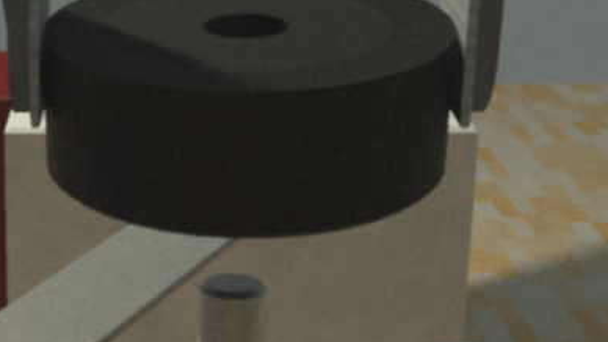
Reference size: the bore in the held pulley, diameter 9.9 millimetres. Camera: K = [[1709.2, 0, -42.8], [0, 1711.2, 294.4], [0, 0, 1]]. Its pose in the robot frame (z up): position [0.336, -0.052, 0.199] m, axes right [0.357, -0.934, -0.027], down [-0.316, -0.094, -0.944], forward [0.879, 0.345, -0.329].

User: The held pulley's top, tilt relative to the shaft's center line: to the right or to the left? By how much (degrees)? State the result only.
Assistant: 0°
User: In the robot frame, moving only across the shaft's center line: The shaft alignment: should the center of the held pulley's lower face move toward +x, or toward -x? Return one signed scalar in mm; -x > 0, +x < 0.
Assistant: 3.8
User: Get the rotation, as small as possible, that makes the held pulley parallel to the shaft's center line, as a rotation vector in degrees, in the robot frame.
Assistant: [-1, 6, 0]
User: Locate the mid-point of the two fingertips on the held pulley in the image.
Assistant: (243,106)
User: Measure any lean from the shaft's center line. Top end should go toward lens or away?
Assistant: away
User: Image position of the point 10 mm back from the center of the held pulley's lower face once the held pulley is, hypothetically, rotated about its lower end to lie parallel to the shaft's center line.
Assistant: (244,81)
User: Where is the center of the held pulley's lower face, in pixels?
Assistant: (242,162)
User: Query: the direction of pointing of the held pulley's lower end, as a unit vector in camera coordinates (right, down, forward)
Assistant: [0.05, 0.90, 0.43]
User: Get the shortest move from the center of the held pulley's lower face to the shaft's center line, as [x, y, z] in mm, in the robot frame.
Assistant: [-3.8, 0.0, 0.0]
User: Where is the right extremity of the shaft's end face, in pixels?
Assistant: (261,283)
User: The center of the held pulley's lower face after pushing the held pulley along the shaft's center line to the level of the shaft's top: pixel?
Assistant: (239,272)
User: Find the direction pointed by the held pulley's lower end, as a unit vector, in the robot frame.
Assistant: [0.11, 0.02, -0.99]
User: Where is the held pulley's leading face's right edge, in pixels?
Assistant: (444,165)
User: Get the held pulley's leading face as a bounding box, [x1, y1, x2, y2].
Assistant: [47, 98, 445, 241]
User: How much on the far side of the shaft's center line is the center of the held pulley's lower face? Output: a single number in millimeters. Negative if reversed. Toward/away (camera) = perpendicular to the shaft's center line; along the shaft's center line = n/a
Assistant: 3.7
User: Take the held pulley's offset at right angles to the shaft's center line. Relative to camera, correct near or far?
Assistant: Near
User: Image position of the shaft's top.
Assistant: (233,282)
